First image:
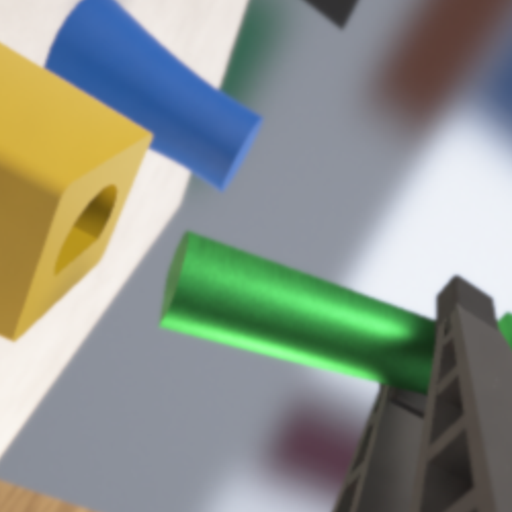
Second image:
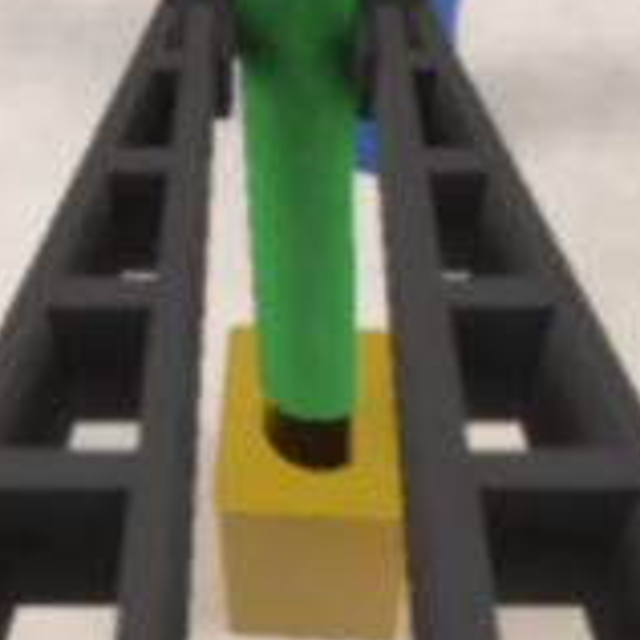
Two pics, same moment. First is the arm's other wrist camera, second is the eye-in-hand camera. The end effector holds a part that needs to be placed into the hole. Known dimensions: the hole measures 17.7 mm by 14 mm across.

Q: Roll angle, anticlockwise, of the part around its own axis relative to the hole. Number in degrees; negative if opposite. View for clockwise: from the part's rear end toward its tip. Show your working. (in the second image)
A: Across its tip, its midline runs from x=270, y=373 to x=366, y=370
Matched to the hole, that would run from x=270, y=371 to x=366, y=372
So it's rolled about 3° anticlockwise
Answer: 3
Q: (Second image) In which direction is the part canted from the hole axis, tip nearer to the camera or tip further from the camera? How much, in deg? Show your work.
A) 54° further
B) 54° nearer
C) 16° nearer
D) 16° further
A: Tip at x=318, y=371
50 mm back along its center line: x=309, y=50
If it were straight, that would be at x=329, y=122
The difference has a component of 83.2 px further from the camera
At about 6.21 px/mm, that's 83.2 / 6.21 = 13.4 mm
Its rear end leans asin(13.4 / 50) = 16° that way, so its tip points nearer to the camera
Answer: C
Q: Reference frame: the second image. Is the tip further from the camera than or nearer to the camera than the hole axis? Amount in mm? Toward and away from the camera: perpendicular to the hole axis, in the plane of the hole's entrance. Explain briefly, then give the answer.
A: The second image: tip at x=318, y=371, hole at x=319, y=414
The first image: tip at x=171, y=278, hole at x=87, y=232
Let g be the gap along the axis, d the offset away from the second image's camera, and s the offset to the right in the second image
s ≈ -0.5 mm
In the second image it looks 5.4 mm out along the axis: 0.48 g + 0.88 d = 5.4
In the first image it looks 13.4 mm out along the axis: 0.98 g + 0.18 d + 0.12 s = 13.4
Solving: g = 14.0 mm, d = -1.5 mm
Answer: Nearer, 1.5 mm
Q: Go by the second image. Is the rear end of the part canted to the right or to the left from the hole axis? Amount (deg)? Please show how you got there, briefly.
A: Tip at x=318, y=371
50 mm back along its center line: x=309, y=50
If it were straight, that would be at x=329, y=122
The difference has a component of 24.5 px to the left
At about 8.91 px/mm, that's 24.5 / 8.91 = 2.7 mm
Its rear end leans asin(2.7 / 50) = 3° that way, so its tip points to the right
Answer: Left, 3°
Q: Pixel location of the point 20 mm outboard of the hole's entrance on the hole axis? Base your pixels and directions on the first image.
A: x=207, y=294
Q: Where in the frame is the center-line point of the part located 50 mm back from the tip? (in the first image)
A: x=414, y=353
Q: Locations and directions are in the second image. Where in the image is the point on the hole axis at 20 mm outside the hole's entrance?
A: x=323, y=339
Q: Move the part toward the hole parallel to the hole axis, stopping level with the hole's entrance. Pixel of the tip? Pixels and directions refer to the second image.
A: x=316, y=422
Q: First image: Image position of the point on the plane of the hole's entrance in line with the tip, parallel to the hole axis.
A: x=83, y=233
